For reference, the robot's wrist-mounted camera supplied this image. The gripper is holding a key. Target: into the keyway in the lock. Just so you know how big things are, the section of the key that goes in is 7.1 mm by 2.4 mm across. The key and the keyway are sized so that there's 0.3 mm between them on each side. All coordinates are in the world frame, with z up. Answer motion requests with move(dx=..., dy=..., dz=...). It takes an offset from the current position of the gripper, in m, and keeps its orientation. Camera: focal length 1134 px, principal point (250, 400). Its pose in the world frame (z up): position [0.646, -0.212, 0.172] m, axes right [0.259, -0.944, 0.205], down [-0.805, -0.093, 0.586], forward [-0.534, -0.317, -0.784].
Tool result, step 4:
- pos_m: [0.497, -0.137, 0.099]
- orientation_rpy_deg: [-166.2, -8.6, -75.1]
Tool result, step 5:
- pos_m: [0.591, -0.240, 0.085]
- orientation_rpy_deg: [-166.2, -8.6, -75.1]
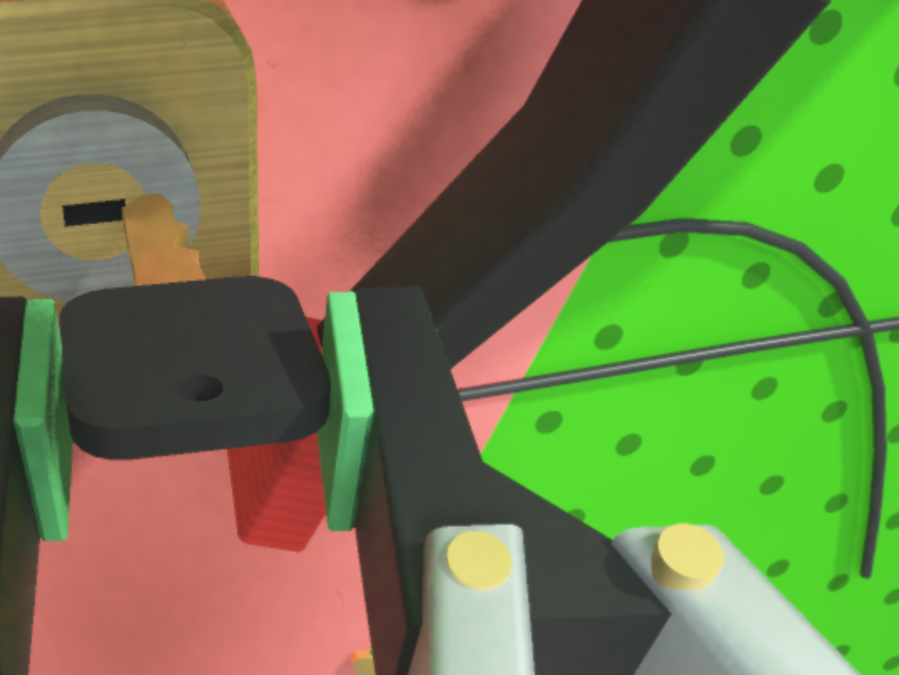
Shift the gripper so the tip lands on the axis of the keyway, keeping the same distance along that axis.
move(dx=-0.005, dy=0.005, dz=0.000)
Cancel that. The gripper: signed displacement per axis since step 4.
[0.094, -0.103, -0.014]
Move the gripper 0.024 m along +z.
move(dx=0.000, dy=0.000, dz=0.024)
